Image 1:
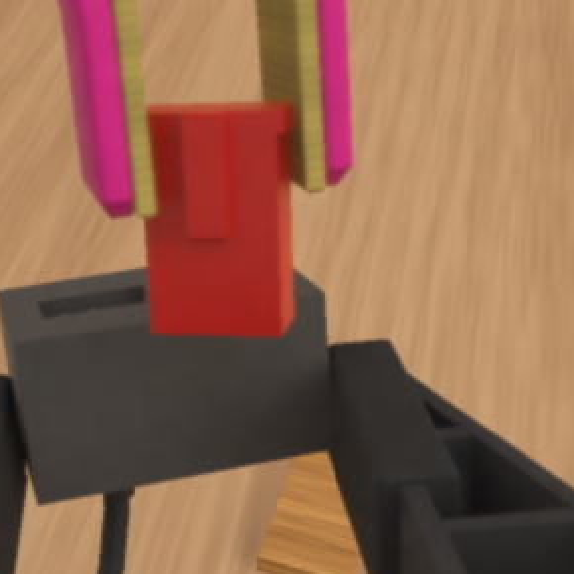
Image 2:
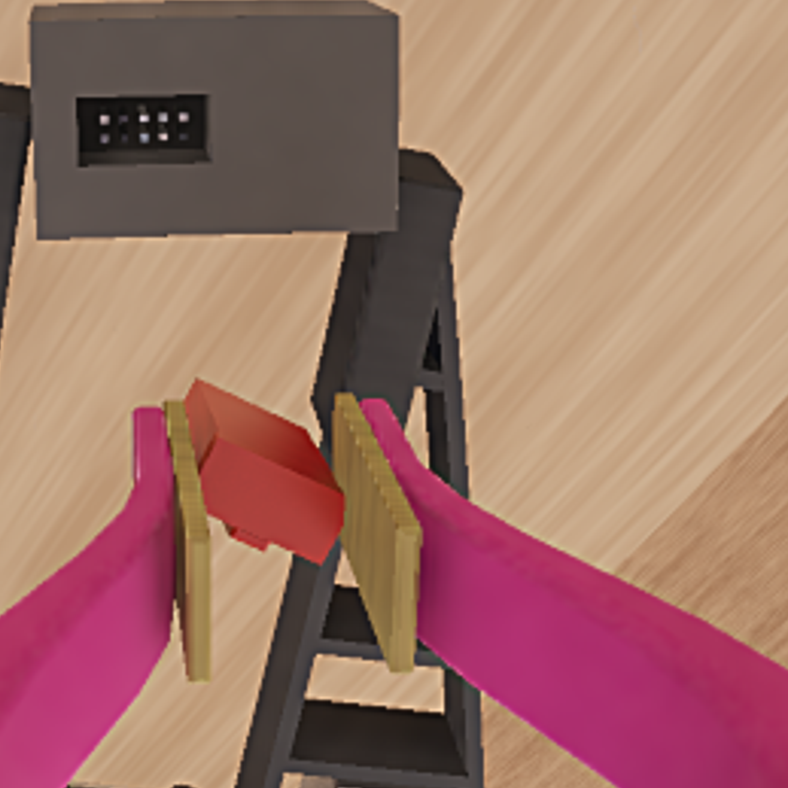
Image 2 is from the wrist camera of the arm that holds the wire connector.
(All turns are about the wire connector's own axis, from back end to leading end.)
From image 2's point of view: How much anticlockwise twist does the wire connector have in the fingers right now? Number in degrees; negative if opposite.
-28

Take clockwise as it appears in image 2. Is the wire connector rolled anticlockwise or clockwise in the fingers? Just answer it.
clockwise

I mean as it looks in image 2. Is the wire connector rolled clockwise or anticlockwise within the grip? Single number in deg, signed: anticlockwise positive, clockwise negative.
-28
